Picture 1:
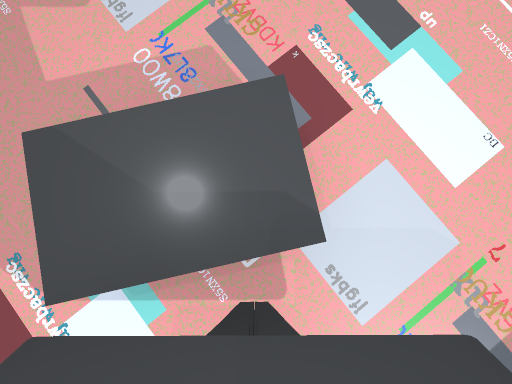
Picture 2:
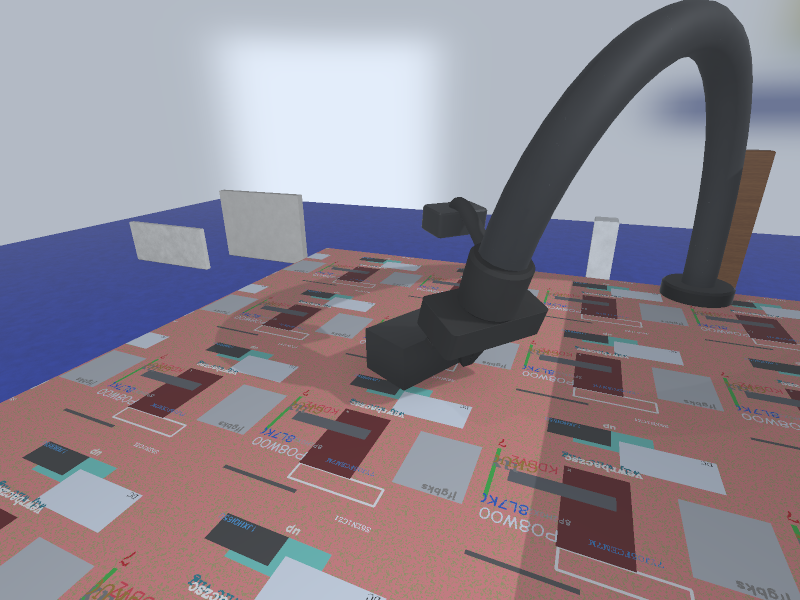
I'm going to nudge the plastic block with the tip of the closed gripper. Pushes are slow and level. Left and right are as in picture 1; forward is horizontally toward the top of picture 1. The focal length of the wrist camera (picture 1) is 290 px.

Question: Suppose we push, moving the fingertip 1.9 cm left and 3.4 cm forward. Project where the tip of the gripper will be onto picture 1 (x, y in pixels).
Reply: [208, 224]

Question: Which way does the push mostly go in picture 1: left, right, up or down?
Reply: up

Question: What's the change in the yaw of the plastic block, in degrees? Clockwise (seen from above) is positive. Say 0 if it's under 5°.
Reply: 0

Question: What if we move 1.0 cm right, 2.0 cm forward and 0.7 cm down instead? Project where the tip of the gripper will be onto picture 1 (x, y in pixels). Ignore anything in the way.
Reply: [276, 257]

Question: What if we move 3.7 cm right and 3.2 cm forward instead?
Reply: [342, 231]
